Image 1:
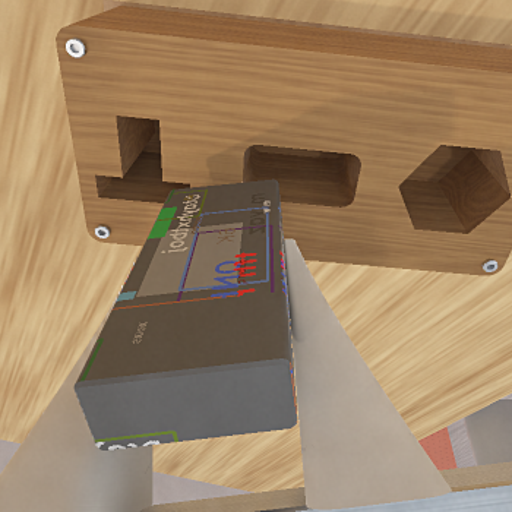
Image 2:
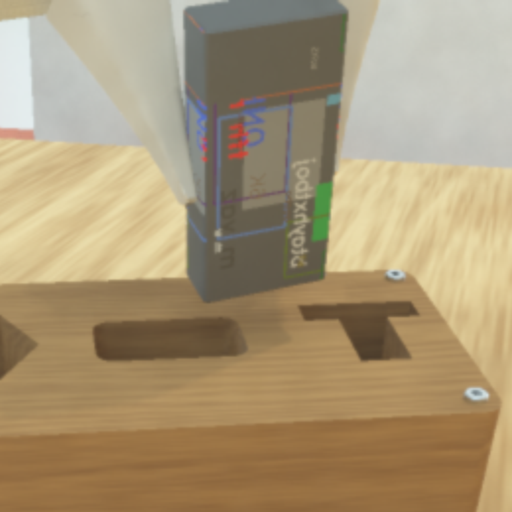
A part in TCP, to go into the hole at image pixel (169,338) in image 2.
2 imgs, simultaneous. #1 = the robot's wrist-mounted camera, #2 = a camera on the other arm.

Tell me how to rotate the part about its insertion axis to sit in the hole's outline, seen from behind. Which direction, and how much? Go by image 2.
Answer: Clockwise, 11 degrees
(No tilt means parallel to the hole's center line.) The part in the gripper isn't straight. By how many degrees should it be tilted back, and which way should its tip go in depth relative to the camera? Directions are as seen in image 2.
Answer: 8°, tip toward the camera
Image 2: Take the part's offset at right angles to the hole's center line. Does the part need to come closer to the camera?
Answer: Yes.
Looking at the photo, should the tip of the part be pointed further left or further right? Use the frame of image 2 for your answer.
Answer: It should be pointed further left.
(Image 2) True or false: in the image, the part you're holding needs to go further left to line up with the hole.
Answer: True
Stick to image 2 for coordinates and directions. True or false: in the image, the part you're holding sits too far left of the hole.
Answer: False
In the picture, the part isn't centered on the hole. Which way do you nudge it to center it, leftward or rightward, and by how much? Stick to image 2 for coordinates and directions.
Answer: Leftward, 19.4 mm
